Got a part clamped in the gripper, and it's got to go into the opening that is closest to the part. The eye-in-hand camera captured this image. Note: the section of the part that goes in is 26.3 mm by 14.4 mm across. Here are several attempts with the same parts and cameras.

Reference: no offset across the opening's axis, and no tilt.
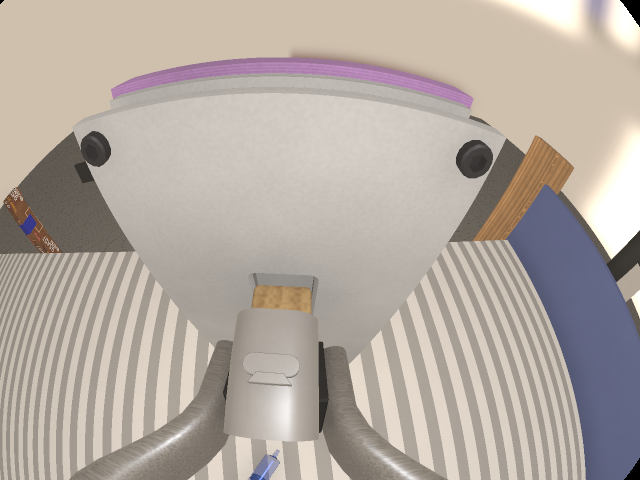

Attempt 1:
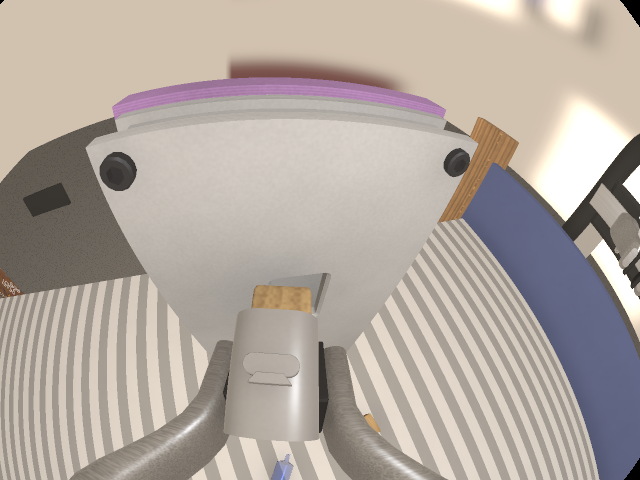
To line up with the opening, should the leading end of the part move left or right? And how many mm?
right, 4.4 mm

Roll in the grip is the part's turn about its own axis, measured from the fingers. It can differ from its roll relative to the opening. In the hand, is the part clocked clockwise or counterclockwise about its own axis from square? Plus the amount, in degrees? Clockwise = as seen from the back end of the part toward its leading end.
0 deg

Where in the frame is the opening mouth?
[297, 301]

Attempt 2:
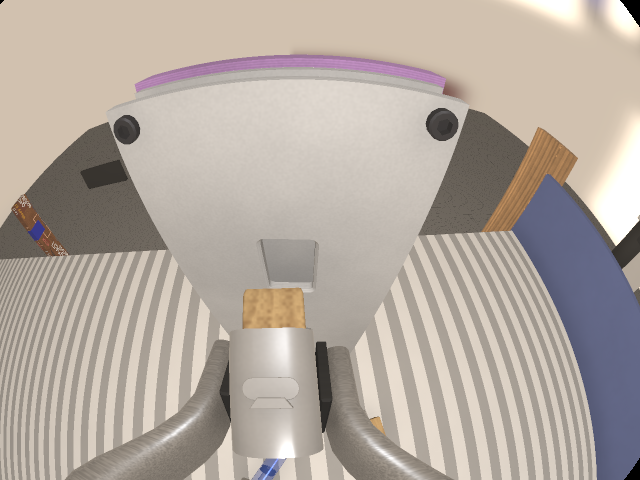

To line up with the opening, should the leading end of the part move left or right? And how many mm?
right, 3.2 mm

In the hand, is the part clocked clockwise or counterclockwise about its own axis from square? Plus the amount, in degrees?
0 deg

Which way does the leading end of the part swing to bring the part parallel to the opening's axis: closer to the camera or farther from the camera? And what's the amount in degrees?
farther, 8 deg

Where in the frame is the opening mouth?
[289, 269]

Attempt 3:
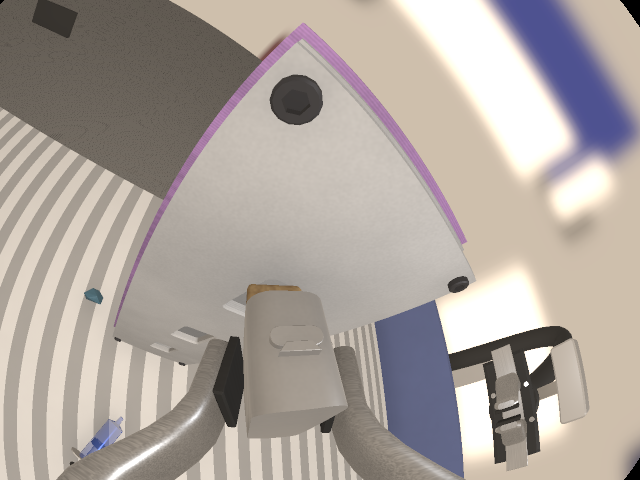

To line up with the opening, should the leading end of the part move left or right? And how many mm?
left, 1.3 mm

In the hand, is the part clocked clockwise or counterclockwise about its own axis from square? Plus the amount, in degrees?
clockwise, 10 deg

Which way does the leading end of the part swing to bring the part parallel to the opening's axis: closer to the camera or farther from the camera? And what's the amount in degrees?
closer, 11 deg

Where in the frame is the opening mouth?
[265, 304]

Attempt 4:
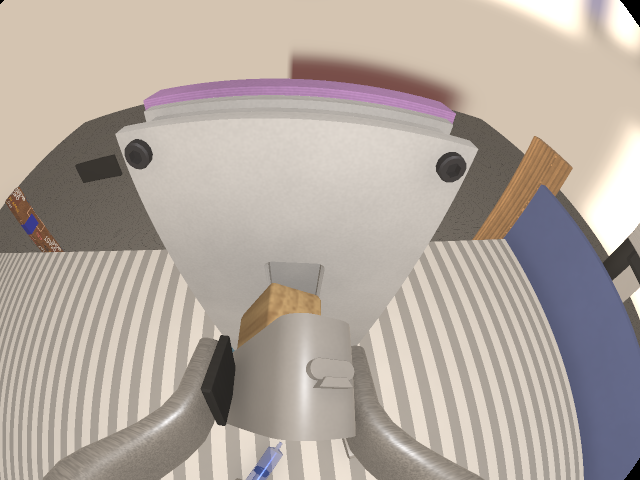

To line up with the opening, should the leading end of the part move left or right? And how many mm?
right, 5.0 mm

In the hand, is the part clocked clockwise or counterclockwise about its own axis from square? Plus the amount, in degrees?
clockwise, 27 deg

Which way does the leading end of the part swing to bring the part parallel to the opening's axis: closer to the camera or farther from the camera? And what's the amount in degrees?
0 deg

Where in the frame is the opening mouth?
[294, 288]

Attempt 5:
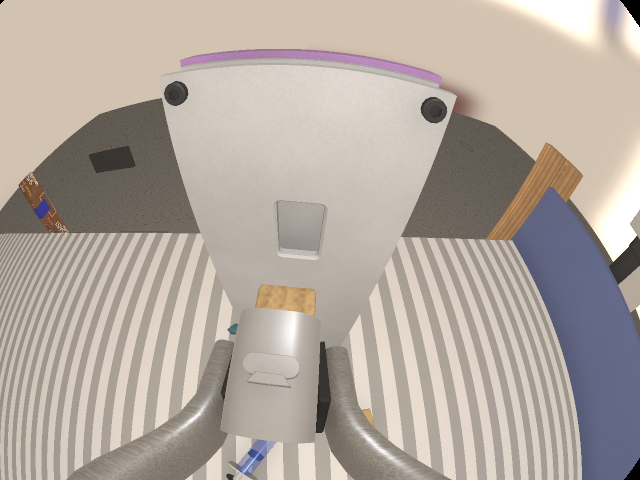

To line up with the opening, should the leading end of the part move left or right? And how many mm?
right, 0.4 mm

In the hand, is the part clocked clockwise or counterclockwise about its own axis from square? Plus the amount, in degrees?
0 deg

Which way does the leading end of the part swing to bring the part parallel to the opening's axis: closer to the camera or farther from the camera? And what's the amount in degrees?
0 deg

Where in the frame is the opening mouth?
[299, 233]

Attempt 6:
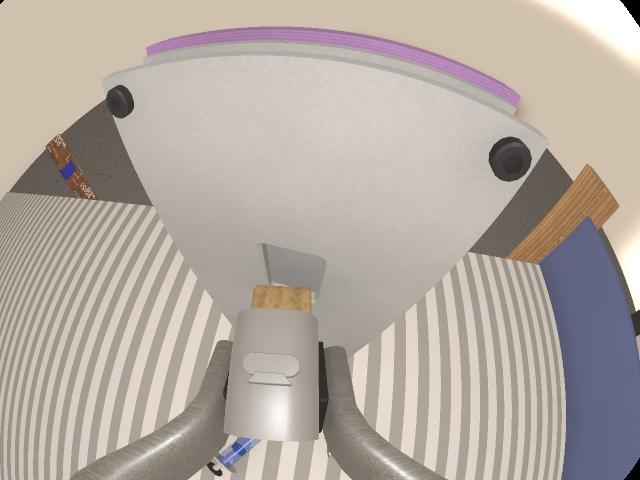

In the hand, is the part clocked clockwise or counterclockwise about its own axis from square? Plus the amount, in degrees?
0 deg

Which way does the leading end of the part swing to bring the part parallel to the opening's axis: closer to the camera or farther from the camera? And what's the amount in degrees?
closer, 7 deg

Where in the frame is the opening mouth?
[291, 278]

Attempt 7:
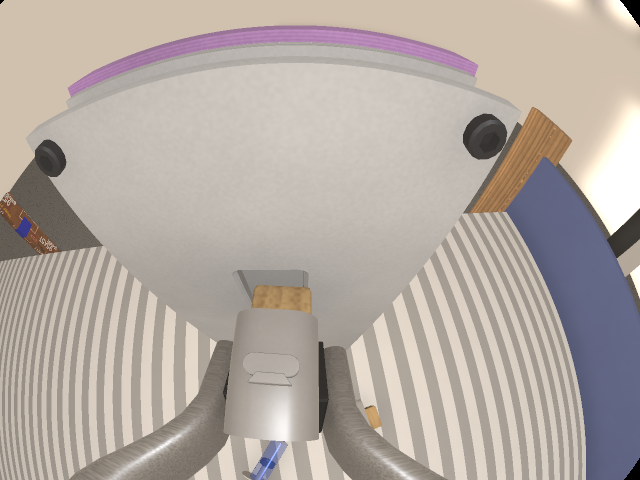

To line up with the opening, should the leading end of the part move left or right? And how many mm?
left, 2.7 mm

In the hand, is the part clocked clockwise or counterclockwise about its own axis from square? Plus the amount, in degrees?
0 deg

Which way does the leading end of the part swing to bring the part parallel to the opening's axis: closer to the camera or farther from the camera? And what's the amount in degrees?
closer, 6 deg

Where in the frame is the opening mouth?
[274, 295]
